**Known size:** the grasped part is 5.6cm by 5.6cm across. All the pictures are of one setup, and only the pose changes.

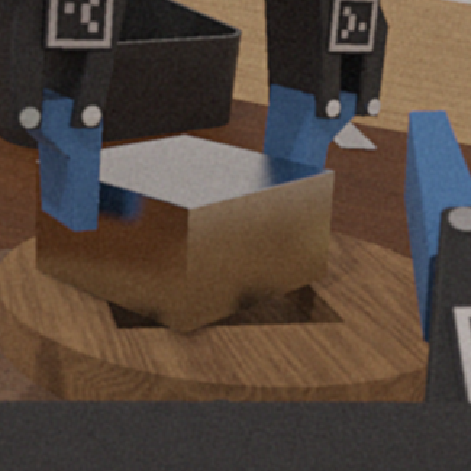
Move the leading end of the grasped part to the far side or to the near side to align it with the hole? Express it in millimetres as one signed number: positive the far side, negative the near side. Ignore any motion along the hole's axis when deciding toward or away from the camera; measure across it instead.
0.1
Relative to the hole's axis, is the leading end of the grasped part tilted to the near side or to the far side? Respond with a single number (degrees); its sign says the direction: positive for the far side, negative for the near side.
1
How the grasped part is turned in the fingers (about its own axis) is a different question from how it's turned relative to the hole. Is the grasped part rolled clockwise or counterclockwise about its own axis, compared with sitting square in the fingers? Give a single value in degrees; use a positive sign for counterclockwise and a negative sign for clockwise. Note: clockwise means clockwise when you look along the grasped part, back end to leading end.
14
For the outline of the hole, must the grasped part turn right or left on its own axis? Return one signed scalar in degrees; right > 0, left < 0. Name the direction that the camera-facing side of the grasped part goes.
-33
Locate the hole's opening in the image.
[206, 283]
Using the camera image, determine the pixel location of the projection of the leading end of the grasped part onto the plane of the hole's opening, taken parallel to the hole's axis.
[181, 281]

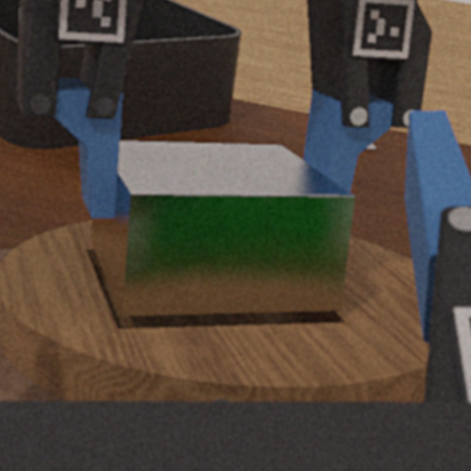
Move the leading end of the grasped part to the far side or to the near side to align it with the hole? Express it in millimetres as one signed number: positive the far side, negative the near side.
0.0
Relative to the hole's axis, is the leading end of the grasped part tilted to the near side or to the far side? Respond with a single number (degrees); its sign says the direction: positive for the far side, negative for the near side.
0
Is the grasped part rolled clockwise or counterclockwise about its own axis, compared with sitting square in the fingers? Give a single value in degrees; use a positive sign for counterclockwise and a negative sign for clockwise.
0
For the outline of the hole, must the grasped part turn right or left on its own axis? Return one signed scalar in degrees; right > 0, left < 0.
0
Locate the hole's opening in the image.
[206, 283]
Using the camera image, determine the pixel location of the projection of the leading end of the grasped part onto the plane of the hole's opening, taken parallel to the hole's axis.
[206, 283]

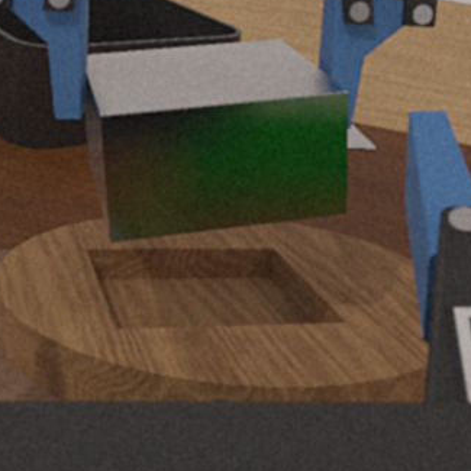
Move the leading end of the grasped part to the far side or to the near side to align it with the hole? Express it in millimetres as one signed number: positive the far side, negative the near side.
8.8
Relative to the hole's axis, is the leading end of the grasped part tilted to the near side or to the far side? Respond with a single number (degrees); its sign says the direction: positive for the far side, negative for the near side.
7
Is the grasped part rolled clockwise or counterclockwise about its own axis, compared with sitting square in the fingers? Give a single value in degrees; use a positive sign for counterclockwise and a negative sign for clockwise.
9
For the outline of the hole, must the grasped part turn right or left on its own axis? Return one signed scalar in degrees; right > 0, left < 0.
3
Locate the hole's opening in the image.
[206, 283]
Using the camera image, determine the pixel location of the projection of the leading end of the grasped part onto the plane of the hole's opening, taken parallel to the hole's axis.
[198, 294]

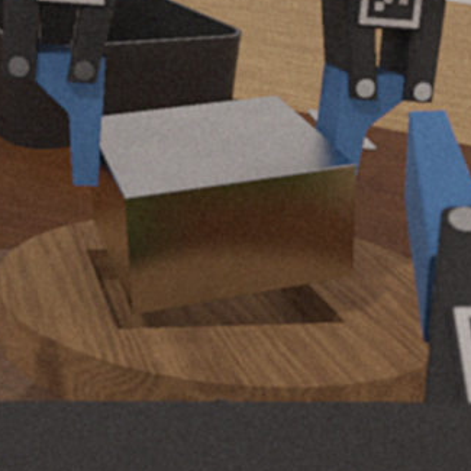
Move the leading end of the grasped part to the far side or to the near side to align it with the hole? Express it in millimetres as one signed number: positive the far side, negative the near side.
2.2
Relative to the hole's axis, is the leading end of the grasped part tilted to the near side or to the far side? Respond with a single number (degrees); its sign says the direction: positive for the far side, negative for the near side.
9
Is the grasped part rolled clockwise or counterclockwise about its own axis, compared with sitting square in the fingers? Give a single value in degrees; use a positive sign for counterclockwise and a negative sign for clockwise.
8
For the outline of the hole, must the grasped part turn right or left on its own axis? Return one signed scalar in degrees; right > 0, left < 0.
-2
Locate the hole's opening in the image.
[206, 283]
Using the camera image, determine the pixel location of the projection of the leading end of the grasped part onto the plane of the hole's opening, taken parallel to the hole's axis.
[210, 286]
